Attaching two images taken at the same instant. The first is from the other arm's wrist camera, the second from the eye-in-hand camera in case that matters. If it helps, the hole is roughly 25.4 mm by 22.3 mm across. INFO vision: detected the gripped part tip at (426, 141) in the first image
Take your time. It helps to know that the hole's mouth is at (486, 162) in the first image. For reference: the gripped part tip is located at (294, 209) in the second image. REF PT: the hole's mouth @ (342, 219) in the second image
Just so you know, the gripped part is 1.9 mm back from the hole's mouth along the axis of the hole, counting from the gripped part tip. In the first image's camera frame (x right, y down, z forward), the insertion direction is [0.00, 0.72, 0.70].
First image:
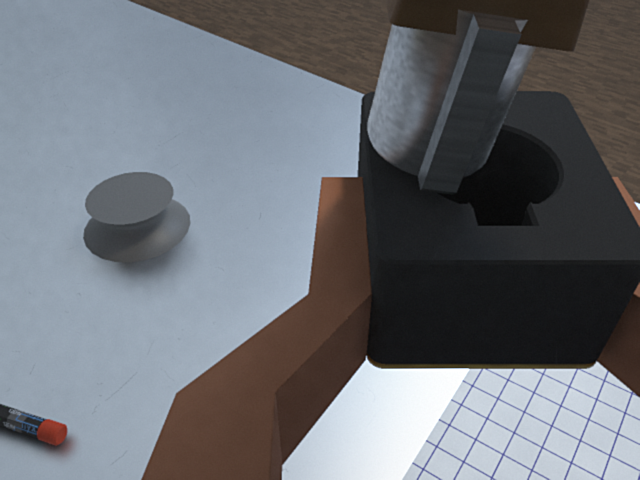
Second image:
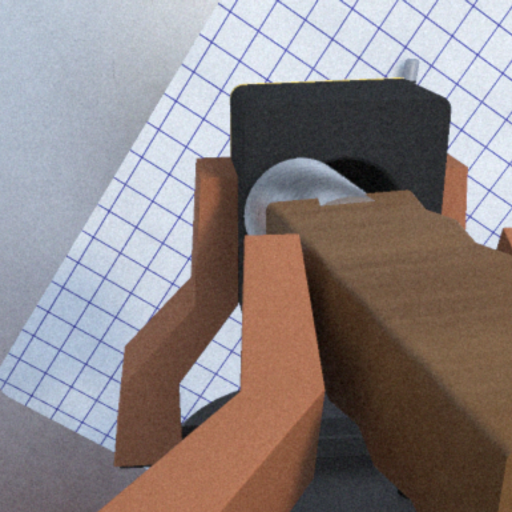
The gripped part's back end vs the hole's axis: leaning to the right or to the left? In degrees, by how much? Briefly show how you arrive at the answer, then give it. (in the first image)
Leading end at (426, 141)
20 mm back along its center line: (466, 22)
If it were straight, that would be at (444, 19)
The difference has a component of 22.7 px to the right
At about 7.48 px/mm, that's 22.7 / 7.48 = 3.0 mm
Its back end leans asin(3.0 / 20) = 9° that way, so its leading end points to the left
So: Right, 9 degrees
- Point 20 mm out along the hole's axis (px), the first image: (514, 41)
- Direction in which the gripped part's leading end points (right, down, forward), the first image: [-0.15, 0.69, 0.71]
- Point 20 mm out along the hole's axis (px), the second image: (369, 255)
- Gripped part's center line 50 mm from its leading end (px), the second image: (415, 325)
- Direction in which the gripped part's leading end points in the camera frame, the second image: [-0.20, -0.41, 0.89]
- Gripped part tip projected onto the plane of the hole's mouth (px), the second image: (293, 207)
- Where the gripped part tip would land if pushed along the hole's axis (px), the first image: (425, 151)
